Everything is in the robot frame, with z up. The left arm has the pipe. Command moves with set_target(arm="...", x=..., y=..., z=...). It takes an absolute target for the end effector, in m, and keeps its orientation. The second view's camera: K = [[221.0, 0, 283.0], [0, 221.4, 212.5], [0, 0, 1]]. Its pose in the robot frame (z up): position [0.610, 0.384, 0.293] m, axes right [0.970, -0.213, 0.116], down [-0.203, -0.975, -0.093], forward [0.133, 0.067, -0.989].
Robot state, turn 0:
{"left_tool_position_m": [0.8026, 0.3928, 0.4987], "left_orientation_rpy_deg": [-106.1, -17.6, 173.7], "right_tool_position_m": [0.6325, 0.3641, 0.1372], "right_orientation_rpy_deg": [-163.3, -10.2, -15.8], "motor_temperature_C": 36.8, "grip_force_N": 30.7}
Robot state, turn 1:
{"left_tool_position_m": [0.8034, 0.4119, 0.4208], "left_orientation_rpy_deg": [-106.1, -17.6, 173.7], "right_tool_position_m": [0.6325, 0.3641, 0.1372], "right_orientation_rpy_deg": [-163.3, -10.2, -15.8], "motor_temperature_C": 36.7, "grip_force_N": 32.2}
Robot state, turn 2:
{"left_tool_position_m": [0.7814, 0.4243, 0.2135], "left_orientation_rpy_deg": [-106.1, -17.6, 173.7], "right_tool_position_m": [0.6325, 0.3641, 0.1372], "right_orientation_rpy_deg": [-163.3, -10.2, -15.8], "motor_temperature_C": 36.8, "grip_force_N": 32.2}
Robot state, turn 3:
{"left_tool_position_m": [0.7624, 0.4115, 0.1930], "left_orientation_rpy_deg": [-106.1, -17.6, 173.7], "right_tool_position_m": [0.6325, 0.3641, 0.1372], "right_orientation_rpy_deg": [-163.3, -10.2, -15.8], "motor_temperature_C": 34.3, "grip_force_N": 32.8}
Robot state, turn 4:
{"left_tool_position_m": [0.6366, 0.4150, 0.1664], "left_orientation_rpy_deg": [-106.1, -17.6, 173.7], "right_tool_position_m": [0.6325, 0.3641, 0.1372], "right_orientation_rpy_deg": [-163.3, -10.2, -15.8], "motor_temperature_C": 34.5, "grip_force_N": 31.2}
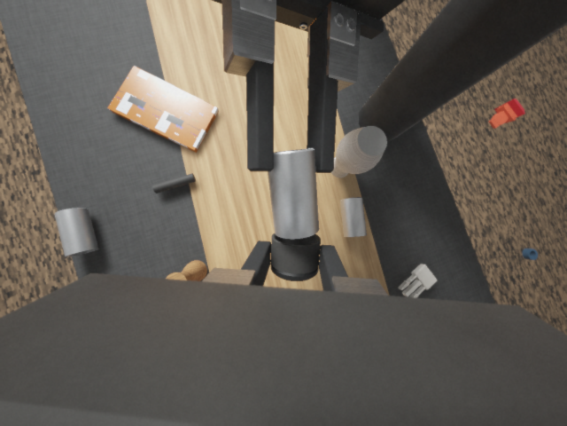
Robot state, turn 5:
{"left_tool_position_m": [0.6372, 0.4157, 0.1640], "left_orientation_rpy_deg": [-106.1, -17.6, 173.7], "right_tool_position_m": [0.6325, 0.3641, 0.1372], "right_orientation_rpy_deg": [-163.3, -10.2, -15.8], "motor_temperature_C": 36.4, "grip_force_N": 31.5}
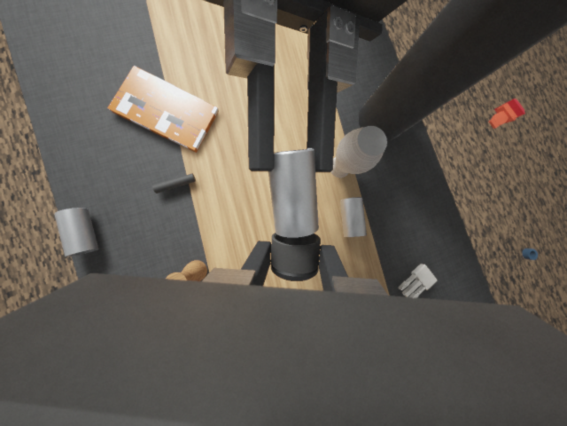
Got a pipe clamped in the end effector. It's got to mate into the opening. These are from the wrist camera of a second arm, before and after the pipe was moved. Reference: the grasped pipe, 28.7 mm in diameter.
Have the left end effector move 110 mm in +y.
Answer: set_target(arm="left", x=0.6372, y=0.5257, z=0.1640)
